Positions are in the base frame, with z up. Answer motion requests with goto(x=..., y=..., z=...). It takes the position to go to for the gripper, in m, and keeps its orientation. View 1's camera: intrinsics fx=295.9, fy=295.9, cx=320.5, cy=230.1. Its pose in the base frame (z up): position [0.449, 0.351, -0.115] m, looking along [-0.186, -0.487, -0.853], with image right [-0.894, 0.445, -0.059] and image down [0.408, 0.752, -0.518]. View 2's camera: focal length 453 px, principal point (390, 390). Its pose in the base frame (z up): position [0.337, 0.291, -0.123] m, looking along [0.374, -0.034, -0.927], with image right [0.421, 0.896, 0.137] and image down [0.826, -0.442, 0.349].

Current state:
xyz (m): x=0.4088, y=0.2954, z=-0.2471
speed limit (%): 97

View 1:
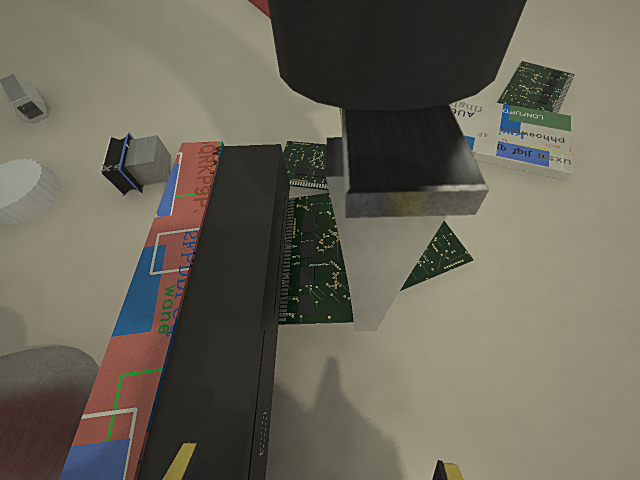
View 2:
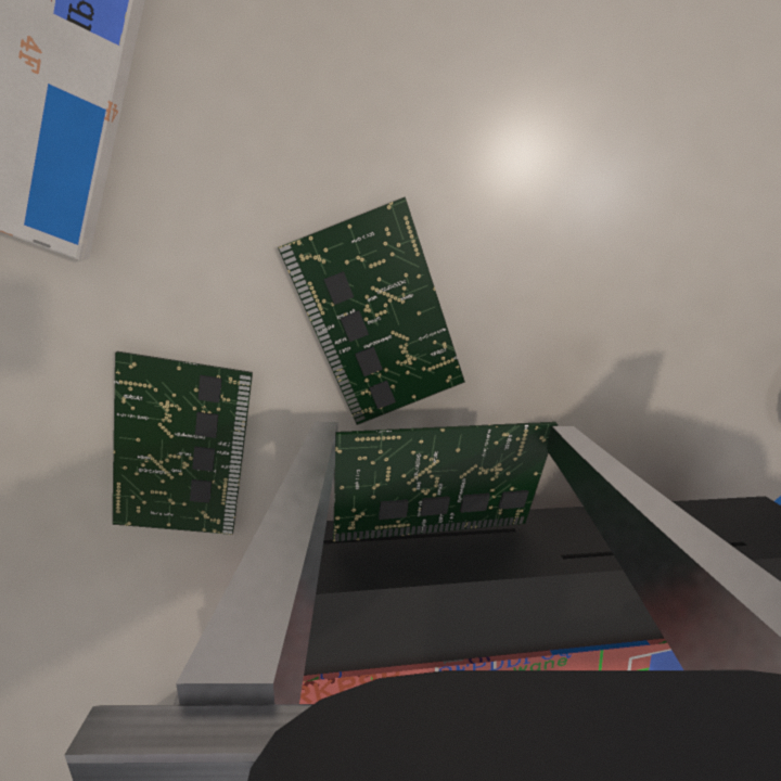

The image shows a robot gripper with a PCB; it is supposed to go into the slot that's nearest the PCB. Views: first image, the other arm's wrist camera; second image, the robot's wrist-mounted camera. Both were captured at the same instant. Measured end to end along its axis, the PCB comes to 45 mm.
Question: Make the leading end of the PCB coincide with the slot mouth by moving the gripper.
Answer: goto(x=0.4091, y=0.2909, z=-0.2477)
